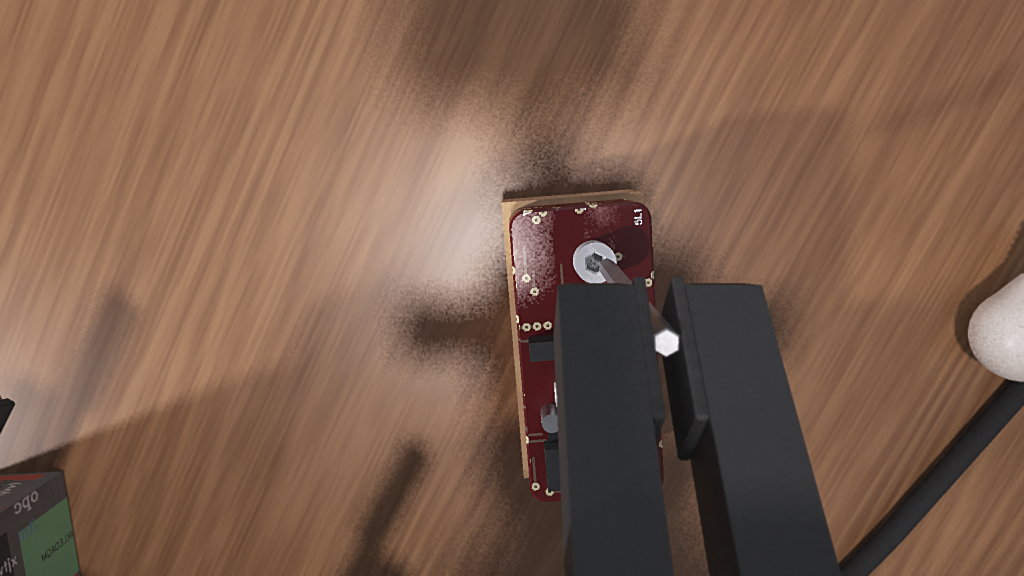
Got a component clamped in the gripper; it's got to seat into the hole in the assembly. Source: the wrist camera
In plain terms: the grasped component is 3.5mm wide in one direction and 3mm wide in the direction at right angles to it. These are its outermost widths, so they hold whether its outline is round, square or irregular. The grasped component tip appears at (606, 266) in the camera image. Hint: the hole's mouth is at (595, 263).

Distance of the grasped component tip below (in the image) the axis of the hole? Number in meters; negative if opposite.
-0.0001

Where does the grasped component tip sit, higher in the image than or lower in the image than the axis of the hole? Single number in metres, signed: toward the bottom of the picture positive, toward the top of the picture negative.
-0.0001

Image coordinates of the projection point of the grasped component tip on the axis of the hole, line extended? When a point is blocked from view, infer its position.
(599, 266)

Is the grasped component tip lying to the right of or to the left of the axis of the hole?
right

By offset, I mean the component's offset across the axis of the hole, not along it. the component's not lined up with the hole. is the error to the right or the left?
to the right

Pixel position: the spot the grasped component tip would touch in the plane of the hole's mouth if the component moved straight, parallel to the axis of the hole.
(602, 262)

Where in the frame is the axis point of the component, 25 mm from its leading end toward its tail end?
(622, 287)

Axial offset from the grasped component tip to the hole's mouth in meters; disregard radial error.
Can't tell exactly when looking along the axis: about 0.0000 to 0.0130 m. A side view would settle it.

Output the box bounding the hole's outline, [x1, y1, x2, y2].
[586, 253, 604, 272]

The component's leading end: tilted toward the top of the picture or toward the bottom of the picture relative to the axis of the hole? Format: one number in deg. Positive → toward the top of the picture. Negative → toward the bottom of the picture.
1

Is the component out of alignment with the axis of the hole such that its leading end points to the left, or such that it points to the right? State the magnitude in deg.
1 degree right

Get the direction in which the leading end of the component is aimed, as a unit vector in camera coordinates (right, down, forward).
[0.02, -0.18, 0.98]

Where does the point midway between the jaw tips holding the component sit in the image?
(651, 301)

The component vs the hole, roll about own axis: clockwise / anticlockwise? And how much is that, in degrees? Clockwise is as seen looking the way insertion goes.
5 degrees clockwise

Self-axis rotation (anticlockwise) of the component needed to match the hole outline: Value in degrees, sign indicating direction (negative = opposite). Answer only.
5
